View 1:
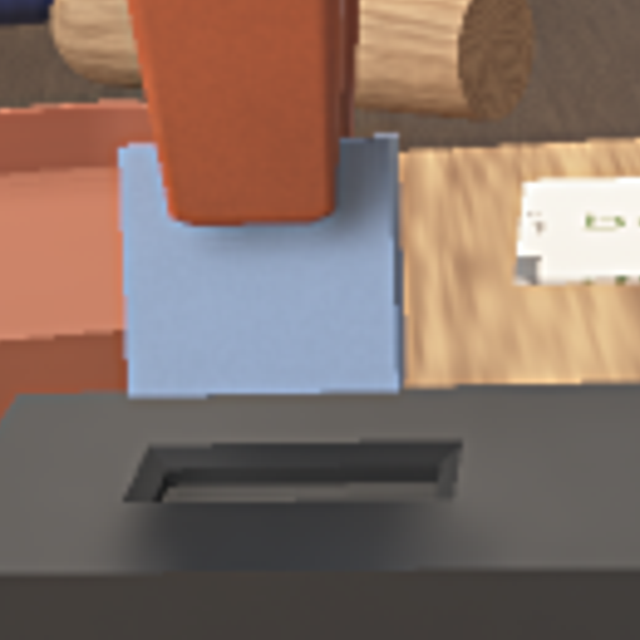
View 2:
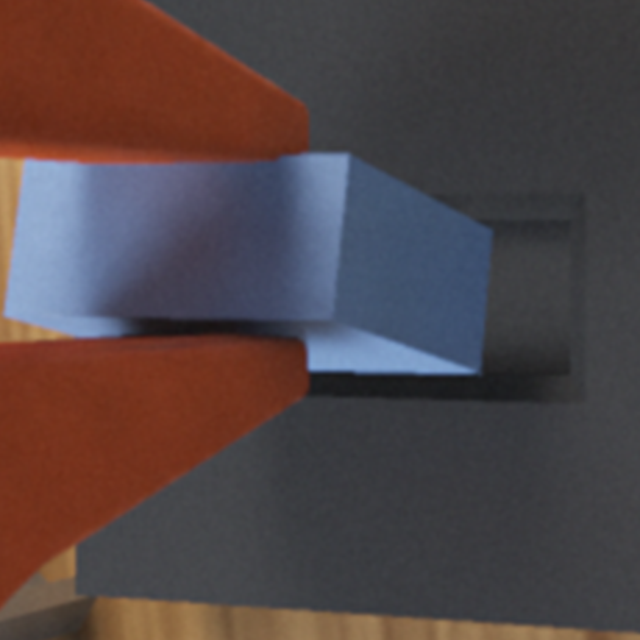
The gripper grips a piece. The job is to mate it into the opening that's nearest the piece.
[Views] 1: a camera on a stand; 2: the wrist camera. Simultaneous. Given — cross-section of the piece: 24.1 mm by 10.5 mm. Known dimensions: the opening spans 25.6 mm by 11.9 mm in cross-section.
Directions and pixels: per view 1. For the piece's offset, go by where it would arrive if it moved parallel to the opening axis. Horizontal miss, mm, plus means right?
-1.9 mm
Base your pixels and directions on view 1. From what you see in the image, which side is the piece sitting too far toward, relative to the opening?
The left
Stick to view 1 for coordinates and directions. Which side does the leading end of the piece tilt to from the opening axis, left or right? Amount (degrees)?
1 degree left
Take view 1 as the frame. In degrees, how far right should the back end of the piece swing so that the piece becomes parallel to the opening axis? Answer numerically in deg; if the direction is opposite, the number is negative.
-1
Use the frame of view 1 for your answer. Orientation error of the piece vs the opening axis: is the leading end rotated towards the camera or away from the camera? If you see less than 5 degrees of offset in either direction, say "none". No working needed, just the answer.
Towards
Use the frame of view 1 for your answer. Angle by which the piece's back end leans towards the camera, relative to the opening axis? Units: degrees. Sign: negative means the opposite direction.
-12
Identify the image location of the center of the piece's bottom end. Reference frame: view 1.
[269, 387]
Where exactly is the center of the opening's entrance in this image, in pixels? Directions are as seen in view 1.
[295, 471]
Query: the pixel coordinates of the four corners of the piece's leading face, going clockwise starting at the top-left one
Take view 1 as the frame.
[128, 396], [147, 384], [407, 379], [398, 391]
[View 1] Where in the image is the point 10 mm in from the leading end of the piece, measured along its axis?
[265, 277]
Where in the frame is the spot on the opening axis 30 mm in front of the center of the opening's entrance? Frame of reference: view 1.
[276, 150]
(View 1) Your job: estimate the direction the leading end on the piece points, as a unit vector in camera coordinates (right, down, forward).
[0.04, 1.00, 0.02]
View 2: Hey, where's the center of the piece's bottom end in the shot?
[337, 300]
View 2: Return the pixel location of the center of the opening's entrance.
[409, 296]
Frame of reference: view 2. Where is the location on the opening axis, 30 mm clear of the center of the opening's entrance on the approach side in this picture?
[197, 307]
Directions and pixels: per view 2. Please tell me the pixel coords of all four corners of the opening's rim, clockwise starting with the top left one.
[264, 221], [561, 219], [561, 377], [264, 370]
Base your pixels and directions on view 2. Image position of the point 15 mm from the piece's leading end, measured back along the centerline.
[232, 259]
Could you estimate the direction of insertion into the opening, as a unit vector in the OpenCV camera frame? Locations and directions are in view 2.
[0.33, 0.00, 0.94]
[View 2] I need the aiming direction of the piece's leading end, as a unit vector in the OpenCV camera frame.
[0.33, 0.20, 0.92]
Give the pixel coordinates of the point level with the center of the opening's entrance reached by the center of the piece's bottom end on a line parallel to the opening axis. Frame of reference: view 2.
[387, 297]
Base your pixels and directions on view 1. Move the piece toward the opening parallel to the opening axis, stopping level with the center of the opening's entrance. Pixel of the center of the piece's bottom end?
[274, 471]
